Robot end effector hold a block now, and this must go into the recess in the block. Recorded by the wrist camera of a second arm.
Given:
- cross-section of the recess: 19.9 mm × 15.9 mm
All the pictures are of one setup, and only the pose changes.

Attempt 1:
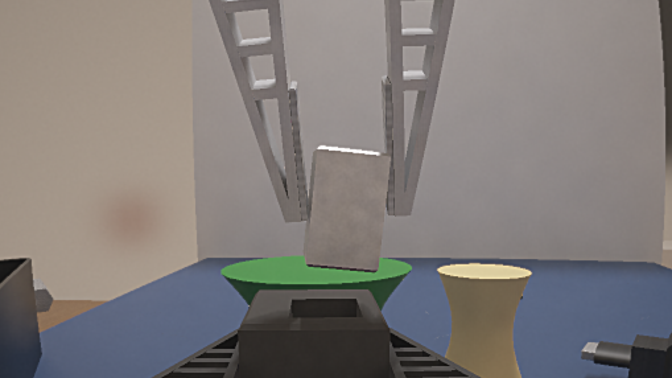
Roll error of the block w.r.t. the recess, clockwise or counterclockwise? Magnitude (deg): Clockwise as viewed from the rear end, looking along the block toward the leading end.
counterclockwise, 3°

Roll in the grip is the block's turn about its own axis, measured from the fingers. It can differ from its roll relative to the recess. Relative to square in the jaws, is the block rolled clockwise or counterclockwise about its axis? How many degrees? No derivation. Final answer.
counterclockwise, 6°

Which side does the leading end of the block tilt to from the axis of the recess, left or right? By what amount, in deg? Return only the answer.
left, 6°
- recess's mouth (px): [324, 307]
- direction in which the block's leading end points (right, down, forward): [-0.10, 0.97, 0.21]

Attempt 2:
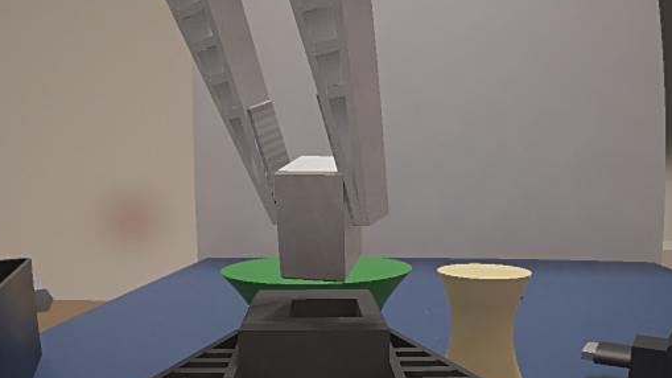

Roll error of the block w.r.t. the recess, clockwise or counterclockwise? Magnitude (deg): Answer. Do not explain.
clockwise, 16°

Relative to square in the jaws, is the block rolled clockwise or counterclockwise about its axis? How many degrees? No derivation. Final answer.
counterclockwise, 28°

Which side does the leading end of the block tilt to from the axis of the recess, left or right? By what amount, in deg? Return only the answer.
right, 2°
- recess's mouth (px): [324, 307]
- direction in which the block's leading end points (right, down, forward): [0.04, 0.91, 0.41]

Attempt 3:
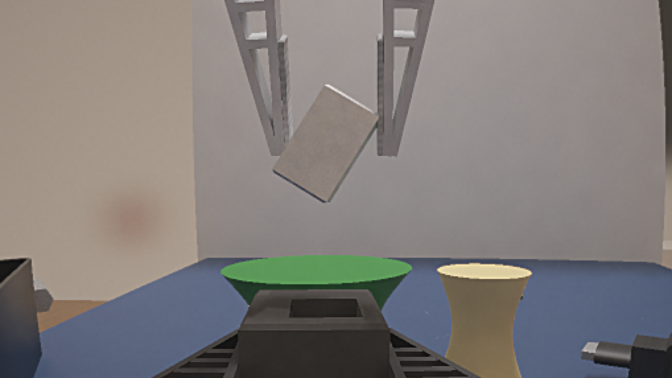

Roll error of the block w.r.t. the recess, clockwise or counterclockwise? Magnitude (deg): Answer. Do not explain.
clockwise, 5°

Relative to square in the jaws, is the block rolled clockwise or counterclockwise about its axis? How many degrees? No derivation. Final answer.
counterclockwise, 1°

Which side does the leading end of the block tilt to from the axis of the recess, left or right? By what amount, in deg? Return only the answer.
left, 32°
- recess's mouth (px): [324, 307]
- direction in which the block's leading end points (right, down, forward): [-0.52, 0.83, 0.19]

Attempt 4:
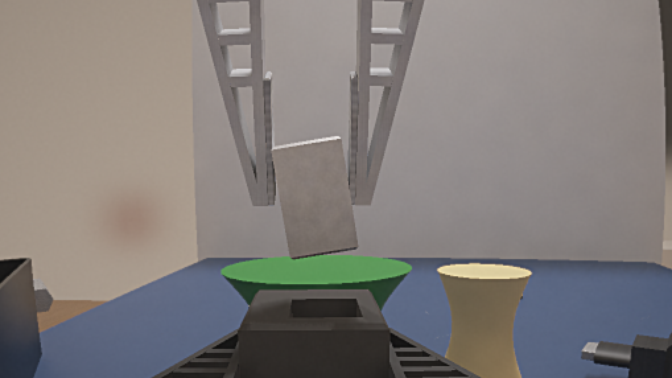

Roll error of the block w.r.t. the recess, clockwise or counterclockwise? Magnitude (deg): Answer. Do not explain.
0°

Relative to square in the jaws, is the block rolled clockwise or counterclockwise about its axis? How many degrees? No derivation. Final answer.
0°

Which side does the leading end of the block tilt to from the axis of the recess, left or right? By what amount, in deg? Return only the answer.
right, 9°
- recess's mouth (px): [324, 307]
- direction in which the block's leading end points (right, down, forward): [0.16, 0.95, 0.26]

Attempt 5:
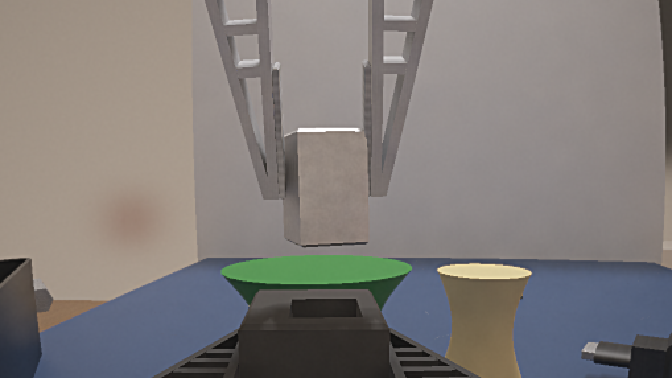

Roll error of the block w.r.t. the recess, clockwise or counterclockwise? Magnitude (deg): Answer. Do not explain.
counterclockwise, 13°

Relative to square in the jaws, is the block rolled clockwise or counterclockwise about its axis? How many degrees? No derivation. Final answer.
counterclockwise, 14°

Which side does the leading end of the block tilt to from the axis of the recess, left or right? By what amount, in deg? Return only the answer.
right, 1°
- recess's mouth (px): [324, 307]
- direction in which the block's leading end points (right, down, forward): [0.03, 0.98, 0.21]

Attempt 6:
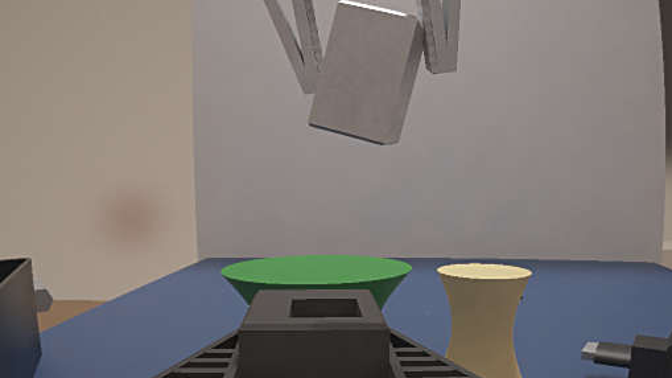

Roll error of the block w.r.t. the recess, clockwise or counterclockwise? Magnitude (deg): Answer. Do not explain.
clockwise, 15°

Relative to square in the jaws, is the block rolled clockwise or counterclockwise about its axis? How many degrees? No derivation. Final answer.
clockwise, 13°

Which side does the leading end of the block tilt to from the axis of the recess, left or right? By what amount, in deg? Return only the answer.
left, 14°
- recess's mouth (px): [324, 307]
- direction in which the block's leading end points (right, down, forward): [-0.24, 0.91, 0.34]

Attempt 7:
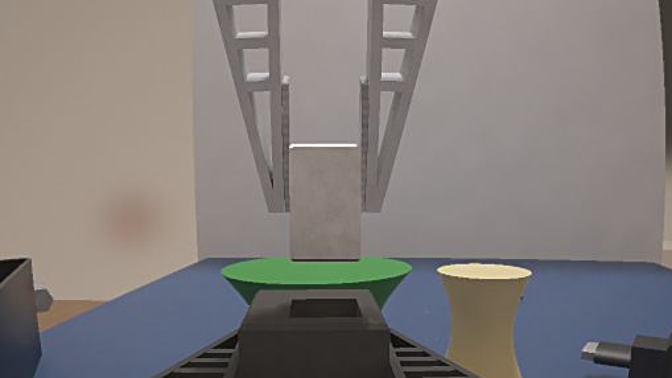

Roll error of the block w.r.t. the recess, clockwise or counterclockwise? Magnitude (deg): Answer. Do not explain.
0°

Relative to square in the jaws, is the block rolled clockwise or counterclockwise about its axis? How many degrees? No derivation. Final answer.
0°

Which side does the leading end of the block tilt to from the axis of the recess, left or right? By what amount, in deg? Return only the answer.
0°
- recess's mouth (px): [324, 307]
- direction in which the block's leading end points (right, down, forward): [0.01, 0.98, 0.21]
